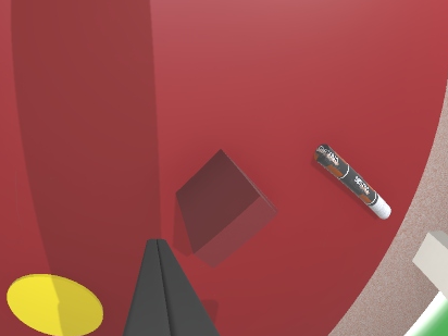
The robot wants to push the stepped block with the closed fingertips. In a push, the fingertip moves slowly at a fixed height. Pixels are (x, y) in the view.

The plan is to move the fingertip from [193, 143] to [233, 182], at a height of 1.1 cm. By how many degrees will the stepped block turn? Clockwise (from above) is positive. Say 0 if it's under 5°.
44
